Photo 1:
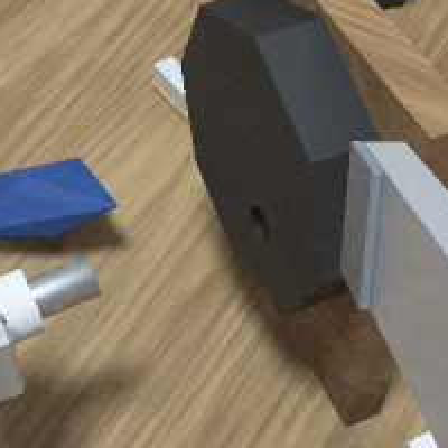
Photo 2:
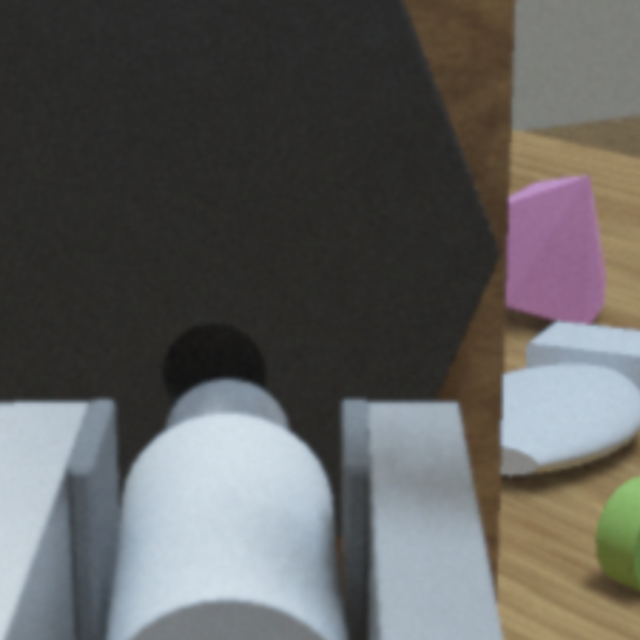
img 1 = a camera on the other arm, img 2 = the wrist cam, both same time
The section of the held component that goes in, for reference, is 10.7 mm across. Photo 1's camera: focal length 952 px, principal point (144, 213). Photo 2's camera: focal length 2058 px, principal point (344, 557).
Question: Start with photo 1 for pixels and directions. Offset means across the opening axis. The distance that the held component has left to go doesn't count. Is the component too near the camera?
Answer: Yes
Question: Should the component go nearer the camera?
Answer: No
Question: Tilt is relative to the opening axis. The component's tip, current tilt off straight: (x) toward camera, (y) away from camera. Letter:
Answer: x
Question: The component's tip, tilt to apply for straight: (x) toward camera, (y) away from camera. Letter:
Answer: y
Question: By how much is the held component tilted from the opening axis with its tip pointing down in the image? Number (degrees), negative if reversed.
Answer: -4
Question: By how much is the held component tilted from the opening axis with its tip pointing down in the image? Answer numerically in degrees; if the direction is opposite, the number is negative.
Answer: -4
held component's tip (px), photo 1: (92, 274)
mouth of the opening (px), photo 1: (259, 226)
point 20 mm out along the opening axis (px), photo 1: (191, 249)
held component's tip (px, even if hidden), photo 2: (227, 436)
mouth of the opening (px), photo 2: (214, 373)
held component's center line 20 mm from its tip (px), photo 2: (227, 534)
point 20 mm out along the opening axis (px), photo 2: (204, 431)
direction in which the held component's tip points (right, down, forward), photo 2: [-0.05, -0.43, 0.90]
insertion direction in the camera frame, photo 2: [-0.01, -0.37, 0.93]
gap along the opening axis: 48 mm
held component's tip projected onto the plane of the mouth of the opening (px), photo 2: (248, 295)
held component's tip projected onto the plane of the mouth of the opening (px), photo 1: (268, 215)
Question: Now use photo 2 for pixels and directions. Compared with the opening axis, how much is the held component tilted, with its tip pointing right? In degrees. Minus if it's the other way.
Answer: -3
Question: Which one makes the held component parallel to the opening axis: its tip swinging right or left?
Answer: right
